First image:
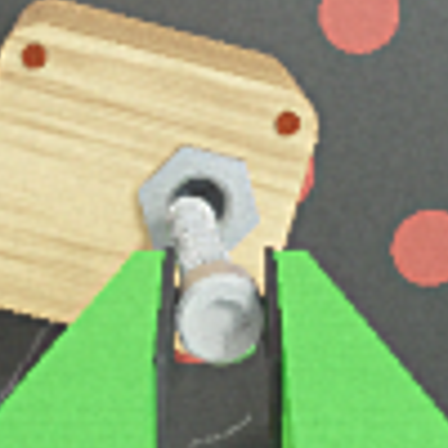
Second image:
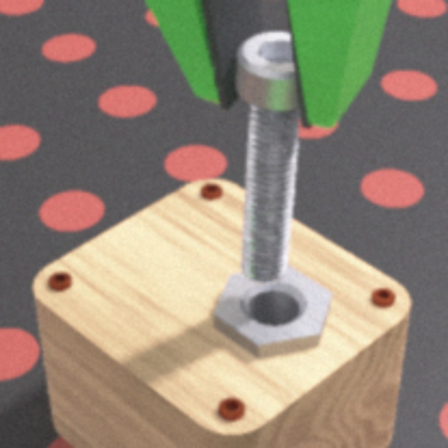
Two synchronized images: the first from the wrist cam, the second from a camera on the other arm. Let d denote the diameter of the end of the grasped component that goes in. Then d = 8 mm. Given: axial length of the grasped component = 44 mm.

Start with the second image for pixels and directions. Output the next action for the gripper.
Swing the grasped component's back end 2 deg away from the camera, pivoting on its tip. Move the grasped component 1.9 mm right and 0.9 mm towards the camera. Then slide it straight in.
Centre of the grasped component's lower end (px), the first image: (189, 218)
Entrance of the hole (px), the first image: (199, 206)
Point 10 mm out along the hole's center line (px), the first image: (203, 224)
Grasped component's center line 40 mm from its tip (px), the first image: (219, 311)
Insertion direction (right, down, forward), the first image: [-0.08, -0.16, 0.98]
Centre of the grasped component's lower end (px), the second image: (263, 269)
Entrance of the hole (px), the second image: (273, 303)
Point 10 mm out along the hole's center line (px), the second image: (275, 259)
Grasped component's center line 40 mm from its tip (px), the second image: (278, 72)
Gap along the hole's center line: 6.7 mm
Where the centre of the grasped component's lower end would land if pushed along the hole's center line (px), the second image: (262, 299)
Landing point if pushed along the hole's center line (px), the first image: (187, 207)
